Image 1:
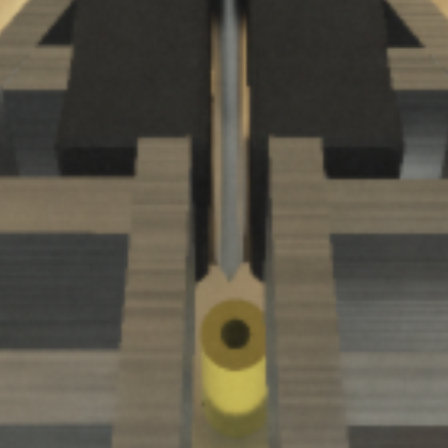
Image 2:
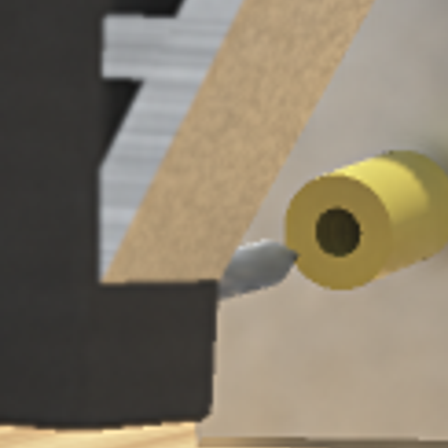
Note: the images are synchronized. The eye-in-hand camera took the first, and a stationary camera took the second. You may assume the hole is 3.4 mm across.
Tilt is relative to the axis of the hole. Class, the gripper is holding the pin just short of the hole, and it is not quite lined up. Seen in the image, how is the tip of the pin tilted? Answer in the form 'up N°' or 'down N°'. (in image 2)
down 2°

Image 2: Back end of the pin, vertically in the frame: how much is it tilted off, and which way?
2°, up

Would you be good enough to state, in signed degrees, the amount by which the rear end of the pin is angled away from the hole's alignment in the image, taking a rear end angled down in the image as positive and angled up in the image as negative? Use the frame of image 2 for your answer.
-2°
